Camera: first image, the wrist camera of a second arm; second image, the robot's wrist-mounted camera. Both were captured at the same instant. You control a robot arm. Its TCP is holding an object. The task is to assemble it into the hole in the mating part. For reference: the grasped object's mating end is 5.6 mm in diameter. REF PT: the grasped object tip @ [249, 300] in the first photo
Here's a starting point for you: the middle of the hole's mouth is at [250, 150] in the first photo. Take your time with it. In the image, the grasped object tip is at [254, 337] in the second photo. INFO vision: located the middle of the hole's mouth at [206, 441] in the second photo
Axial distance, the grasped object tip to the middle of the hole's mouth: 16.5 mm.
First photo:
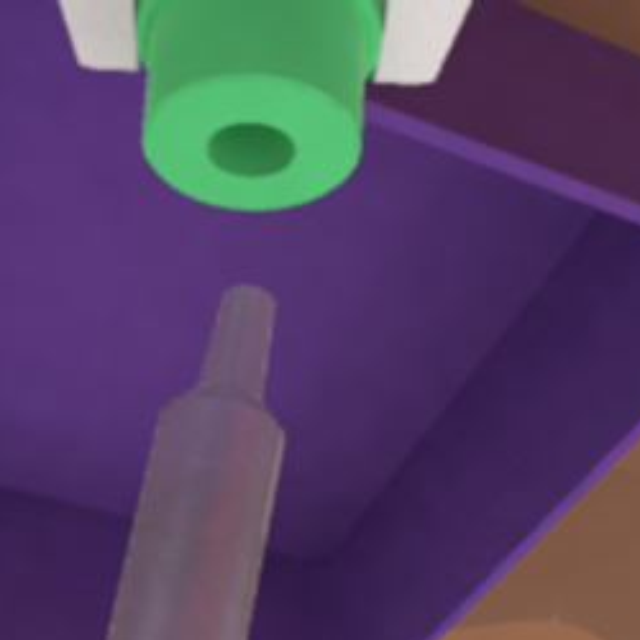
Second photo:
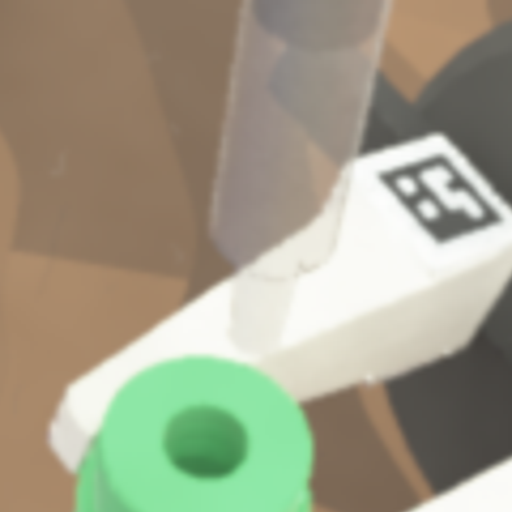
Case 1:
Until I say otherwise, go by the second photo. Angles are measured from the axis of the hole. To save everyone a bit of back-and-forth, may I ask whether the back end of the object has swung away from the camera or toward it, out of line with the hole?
Away
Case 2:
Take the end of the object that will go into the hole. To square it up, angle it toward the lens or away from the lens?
Away from the lens
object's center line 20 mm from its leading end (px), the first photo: [204, 508]
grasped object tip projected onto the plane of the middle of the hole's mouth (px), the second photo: [233, 434]
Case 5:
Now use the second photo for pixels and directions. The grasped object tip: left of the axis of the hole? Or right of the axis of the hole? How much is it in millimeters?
2.3 mm right
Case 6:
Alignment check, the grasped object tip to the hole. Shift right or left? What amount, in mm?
2.3 mm left
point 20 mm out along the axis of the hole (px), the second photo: [229, 322]
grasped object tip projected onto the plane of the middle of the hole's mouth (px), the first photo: [259, 133]
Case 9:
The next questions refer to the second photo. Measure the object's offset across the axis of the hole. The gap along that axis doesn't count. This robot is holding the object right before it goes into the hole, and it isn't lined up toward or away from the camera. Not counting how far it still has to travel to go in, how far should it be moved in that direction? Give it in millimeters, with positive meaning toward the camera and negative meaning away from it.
+1.4 mm
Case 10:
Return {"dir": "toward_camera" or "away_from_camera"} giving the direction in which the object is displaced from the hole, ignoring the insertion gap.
{"dir": "away_from_camera"}
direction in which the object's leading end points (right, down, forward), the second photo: [-0.13, 0.63, 0.76]
